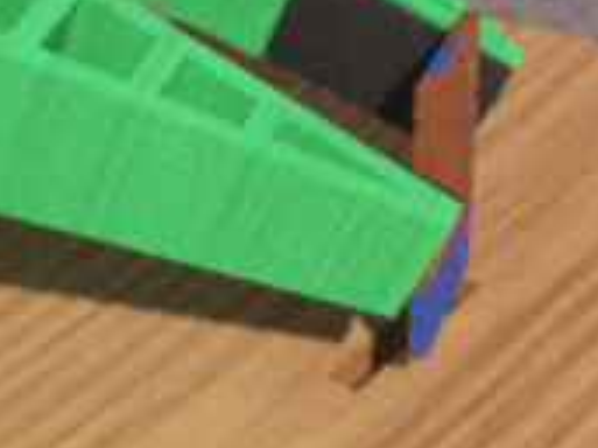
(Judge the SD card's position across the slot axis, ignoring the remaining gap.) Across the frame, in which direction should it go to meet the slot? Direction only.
left
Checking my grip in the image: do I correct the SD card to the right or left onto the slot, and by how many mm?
Left, 3.8 mm
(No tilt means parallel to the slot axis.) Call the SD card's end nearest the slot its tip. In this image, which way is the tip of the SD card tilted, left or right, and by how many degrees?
Right, 4 degrees
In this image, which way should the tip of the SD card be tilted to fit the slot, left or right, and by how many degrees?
Left, 4 degrees
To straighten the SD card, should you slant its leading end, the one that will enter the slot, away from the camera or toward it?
away
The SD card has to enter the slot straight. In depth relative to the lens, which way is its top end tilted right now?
Away from the lens
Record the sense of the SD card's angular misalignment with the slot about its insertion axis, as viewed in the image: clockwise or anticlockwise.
anticlockwise
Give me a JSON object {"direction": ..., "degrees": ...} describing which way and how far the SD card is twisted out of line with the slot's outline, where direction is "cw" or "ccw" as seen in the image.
{"direction": "ccw", "degrees": 22}
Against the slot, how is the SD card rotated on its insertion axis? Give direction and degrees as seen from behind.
Anticlockwise 22°
